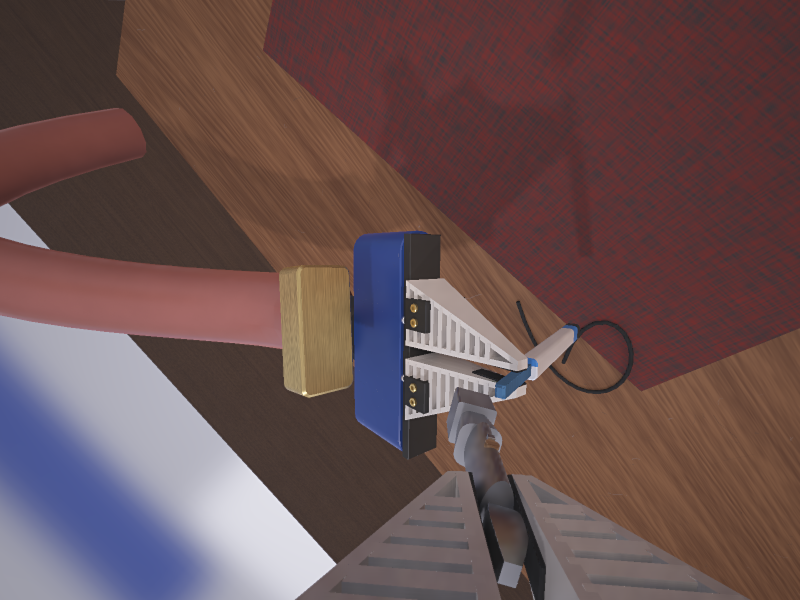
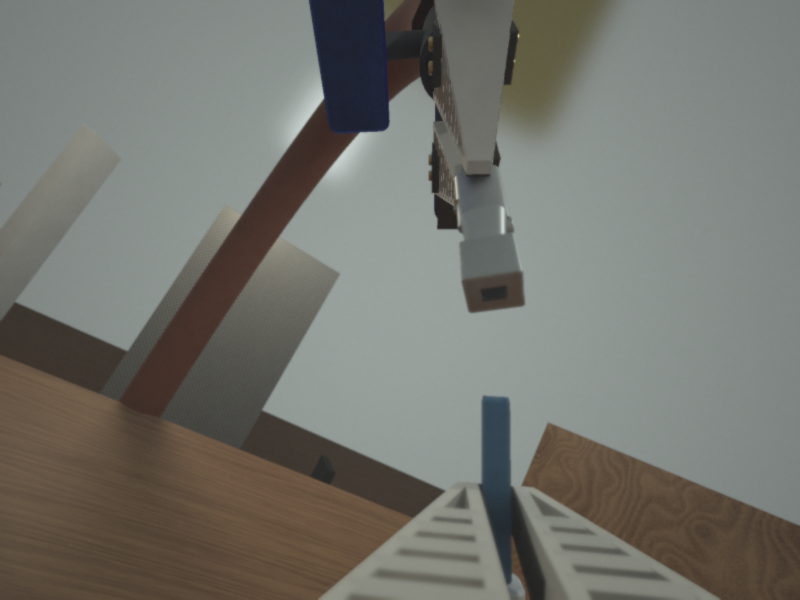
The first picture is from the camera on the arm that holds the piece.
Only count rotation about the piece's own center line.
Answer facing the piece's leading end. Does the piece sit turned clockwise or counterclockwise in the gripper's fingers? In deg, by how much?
counterclockwise, 13°

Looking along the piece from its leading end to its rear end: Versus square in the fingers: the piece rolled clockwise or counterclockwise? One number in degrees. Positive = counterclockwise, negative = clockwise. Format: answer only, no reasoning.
13

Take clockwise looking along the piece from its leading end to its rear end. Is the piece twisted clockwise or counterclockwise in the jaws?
counterclockwise

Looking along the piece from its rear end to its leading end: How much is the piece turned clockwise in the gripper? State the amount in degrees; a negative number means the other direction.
13
